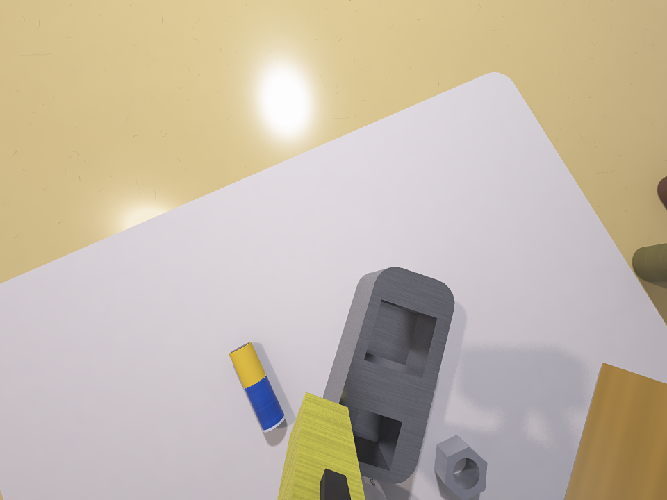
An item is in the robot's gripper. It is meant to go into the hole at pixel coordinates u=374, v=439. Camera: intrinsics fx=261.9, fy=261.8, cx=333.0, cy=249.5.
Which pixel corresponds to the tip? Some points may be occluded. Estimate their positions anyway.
(318, 421)
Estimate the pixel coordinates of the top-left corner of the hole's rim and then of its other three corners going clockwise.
(359, 408), (402, 421), (389, 470), (345, 457)
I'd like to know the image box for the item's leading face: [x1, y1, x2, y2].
[291, 392, 346, 449]
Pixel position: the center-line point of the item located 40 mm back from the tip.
(317, 497)
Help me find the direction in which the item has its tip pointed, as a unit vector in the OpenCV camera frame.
[-0.04, 0.07, 1.00]
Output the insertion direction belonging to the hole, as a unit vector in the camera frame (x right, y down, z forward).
[-0.09, 0.15, 0.98]
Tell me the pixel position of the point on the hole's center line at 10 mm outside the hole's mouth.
(380, 452)
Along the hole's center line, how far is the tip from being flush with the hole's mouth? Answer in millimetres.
3 mm
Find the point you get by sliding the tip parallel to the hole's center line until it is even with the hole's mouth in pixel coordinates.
(318, 417)
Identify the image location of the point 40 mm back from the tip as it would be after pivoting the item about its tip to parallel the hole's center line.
(324, 485)
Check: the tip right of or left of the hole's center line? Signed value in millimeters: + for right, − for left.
-22
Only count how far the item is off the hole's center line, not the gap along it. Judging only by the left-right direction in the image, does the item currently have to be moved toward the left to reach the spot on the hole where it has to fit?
No
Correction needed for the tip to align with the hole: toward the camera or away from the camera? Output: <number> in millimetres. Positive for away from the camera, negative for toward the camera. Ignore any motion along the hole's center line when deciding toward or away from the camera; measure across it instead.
17
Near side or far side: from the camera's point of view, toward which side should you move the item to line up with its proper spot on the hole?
Far side
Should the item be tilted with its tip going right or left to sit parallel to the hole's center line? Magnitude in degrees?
left, 4 degrees
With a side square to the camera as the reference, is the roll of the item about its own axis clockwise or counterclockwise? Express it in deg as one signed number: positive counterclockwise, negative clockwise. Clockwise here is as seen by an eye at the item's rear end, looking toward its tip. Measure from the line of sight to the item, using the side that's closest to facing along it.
-20
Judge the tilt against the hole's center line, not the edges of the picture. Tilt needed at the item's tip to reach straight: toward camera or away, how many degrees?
Away, 4°
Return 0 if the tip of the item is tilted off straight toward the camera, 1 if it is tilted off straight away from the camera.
0
